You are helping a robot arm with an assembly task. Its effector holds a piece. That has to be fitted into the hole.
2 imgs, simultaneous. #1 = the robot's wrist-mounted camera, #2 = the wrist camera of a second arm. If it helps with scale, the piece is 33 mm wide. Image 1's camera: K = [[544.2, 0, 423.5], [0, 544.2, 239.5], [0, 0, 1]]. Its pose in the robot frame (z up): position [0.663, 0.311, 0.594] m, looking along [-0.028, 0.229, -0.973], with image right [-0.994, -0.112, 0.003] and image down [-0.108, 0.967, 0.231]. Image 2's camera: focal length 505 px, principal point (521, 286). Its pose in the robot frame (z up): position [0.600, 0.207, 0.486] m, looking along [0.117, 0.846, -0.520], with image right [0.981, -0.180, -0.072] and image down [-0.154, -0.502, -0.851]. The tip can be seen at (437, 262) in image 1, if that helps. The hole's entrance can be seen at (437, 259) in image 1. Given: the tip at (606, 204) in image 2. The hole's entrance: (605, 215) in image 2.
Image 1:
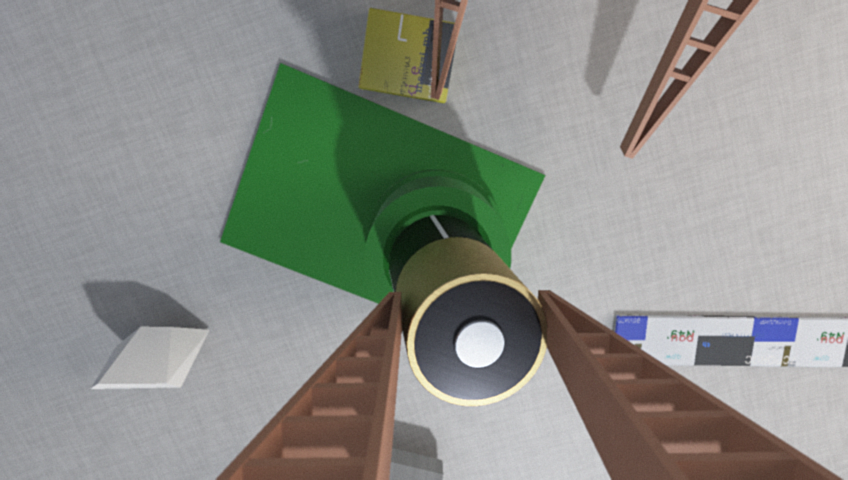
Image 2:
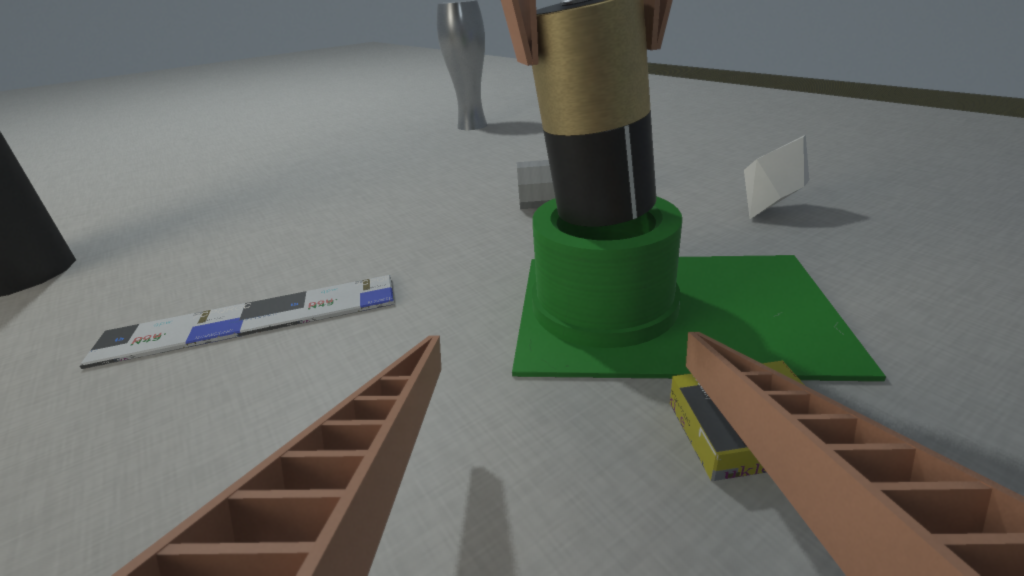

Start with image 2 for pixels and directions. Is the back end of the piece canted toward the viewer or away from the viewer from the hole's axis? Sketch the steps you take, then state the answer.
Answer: If it were straight, the piece would be seen about 67° from end-on
It's seen about 66° from end-on
Its back end leans 67 - 66 = 1° toward the viewer, so its tip points away from the viewer
Answer: Toward
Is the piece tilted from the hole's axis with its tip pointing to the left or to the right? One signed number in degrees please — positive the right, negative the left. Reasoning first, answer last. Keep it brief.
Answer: Tip at (606, 204)
50 mm back along its center line: (586, 44)
If it were straight, that would be at (608, 41)
The difference has a component of 22.2 px to the left
At about 3.54 px/mm, that's 22.2 / 3.54 = 6.3 mm
Its back end leans asin(6.3 / 50) = 7° that way, so its tip points to the right
Answer: 7
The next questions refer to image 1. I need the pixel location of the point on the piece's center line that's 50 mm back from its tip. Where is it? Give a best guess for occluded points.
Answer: (468, 322)
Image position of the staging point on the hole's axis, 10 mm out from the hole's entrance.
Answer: (438, 268)
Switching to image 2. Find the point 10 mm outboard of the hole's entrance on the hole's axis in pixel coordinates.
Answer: (606, 187)
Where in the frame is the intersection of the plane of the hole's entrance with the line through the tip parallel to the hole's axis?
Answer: (606, 215)
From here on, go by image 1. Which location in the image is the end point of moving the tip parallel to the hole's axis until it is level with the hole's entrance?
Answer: (437, 259)
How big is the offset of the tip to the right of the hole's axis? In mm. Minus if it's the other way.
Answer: -0.1
